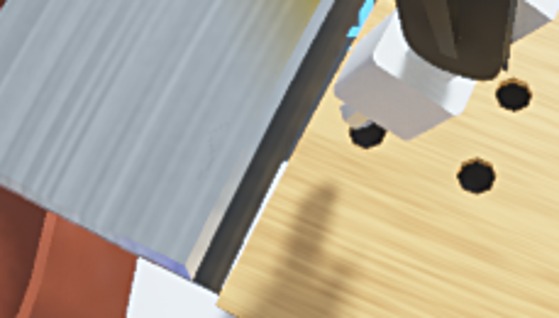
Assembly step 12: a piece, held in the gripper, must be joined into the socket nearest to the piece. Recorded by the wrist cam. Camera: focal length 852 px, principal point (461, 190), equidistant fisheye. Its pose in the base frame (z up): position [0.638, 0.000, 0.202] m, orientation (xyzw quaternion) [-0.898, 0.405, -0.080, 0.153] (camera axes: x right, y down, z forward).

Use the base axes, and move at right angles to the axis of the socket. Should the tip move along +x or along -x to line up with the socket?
+x

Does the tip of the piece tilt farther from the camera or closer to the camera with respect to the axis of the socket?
farther

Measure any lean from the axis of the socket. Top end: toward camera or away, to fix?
away

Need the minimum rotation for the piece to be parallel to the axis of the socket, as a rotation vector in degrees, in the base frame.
[-25, -13, 0]

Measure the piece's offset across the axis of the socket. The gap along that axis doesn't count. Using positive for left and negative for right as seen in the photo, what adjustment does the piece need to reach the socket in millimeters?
-1.7 mm

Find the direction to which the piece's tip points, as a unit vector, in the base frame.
[-0.21, 0.43, -0.88]

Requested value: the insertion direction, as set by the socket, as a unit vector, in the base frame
[0.00, 0.00, -1.00]

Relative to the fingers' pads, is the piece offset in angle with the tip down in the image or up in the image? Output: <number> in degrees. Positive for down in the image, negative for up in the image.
7
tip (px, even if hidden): (355, 111)
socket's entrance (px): (367, 131)
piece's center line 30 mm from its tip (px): (412, 71)
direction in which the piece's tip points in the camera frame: [-0.48, 0.18, 0.86]
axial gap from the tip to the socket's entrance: 11.2 mm
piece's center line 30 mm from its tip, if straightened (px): (341, 46)
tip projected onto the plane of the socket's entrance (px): (360, 131)
